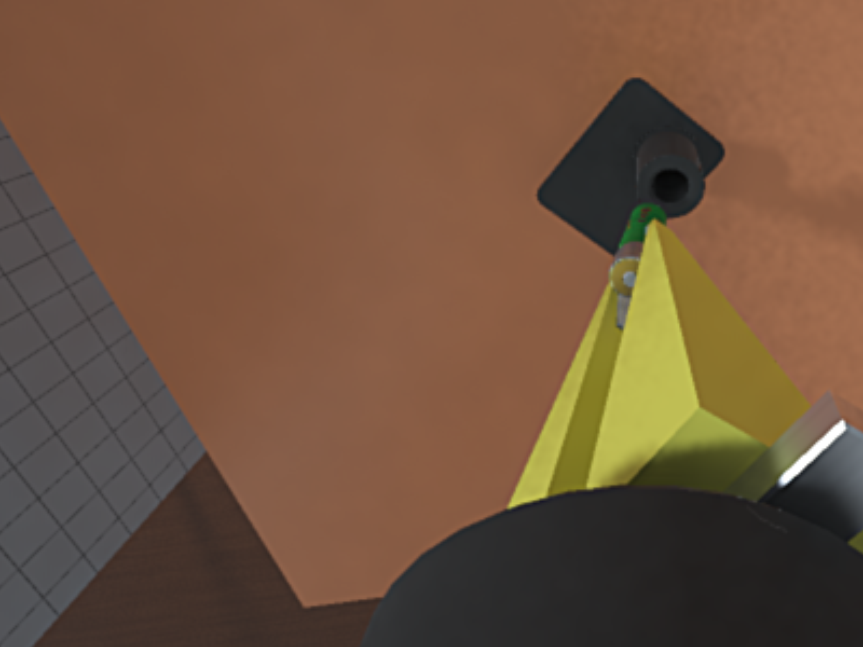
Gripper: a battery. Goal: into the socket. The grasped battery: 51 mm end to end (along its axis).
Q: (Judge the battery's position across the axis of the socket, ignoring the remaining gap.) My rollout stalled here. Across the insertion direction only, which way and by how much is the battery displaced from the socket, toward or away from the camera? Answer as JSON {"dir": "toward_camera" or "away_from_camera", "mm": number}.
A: {"dir": "away_from_camera", "mm": 9.0}
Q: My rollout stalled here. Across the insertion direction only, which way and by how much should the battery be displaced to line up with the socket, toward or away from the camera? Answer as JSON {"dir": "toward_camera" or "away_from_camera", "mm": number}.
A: {"dir": "toward_camera", "mm": 9.0}
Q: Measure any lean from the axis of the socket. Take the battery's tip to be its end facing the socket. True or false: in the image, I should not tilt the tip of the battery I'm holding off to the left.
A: False
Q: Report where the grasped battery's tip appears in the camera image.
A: [648, 220]
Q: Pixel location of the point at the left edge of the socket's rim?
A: [652, 188]
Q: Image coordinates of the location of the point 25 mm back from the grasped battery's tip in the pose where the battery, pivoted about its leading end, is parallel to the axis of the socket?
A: [649, 250]
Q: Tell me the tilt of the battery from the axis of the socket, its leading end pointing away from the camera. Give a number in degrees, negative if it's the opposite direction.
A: 5
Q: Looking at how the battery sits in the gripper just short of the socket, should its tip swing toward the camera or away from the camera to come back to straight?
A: Its tip should swing 5° toward the camera.
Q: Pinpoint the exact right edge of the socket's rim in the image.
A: [689, 186]
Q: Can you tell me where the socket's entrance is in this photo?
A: [670, 187]
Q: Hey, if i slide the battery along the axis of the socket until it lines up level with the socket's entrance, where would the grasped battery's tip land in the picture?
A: [648, 209]
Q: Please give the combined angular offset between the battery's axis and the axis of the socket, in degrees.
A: 8
